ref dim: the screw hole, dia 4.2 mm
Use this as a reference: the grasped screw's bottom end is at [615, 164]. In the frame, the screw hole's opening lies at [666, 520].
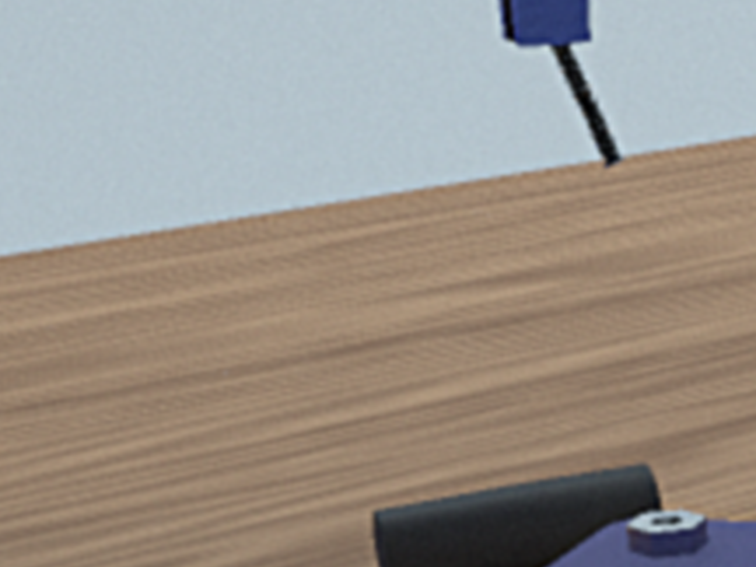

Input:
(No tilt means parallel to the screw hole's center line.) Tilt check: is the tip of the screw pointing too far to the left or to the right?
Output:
right
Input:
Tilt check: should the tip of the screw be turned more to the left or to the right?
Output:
left
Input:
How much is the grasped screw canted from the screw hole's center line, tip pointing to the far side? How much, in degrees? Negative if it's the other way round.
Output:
-7
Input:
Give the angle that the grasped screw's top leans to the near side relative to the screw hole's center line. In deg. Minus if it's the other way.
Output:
-7
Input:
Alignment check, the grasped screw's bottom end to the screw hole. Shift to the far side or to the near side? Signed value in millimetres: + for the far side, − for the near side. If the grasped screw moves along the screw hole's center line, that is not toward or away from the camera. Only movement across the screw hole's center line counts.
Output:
-1.5
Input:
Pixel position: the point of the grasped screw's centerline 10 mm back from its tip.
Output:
[579, 88]
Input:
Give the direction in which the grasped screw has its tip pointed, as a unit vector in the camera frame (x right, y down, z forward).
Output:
[0.41, 0.88, 0.23]
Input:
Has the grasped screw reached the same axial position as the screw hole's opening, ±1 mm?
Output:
no
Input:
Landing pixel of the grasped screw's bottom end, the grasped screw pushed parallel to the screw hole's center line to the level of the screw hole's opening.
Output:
[646, 519]
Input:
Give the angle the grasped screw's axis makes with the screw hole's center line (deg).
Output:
21
